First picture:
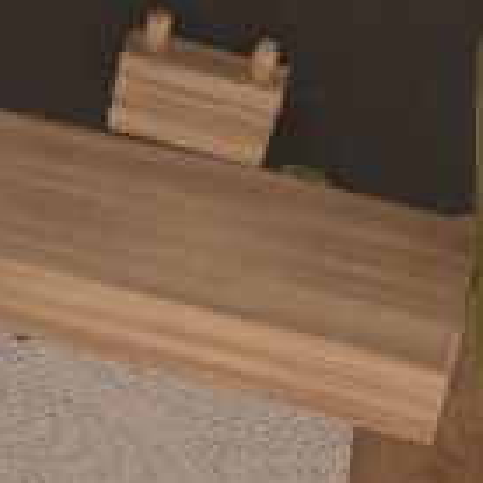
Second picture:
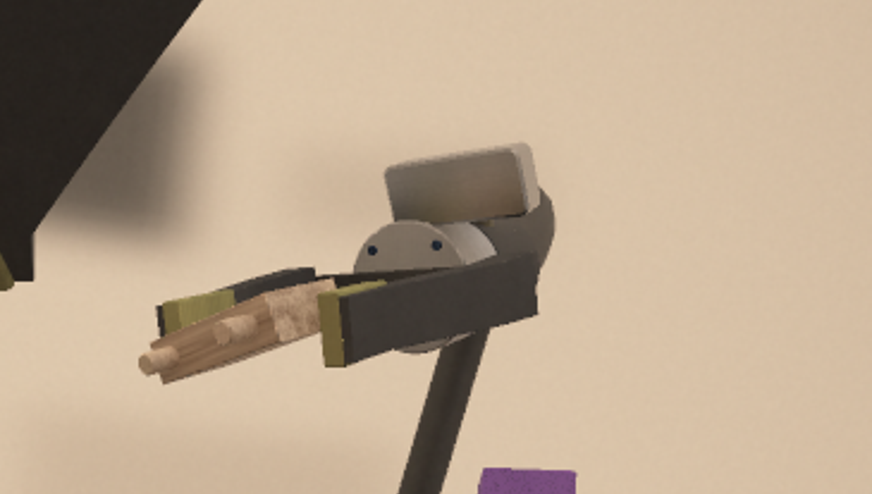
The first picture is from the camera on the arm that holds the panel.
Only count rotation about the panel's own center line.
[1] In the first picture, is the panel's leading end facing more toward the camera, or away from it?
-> Away
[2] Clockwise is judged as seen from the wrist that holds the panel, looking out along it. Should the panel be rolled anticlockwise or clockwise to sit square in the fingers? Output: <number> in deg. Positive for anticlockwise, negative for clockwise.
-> 16
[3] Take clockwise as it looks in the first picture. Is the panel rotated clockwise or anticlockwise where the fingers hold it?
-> Clockwise
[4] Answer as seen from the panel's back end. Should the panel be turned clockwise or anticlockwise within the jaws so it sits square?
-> Anticlockwise
